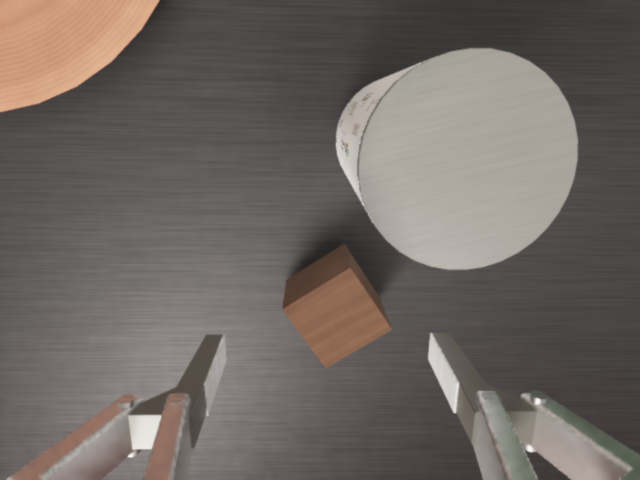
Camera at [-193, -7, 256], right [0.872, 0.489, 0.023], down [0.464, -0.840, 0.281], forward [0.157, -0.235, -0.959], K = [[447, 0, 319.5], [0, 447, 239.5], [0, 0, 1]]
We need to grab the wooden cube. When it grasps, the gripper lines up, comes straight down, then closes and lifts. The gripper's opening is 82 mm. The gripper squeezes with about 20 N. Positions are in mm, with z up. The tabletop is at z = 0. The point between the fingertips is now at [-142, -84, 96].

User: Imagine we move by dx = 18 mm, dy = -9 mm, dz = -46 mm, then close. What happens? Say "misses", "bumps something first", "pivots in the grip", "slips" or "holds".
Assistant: misses

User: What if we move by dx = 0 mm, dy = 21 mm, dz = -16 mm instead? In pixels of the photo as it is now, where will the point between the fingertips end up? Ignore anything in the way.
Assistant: [350, 289]

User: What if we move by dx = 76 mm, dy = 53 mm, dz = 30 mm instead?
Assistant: [604, 366]
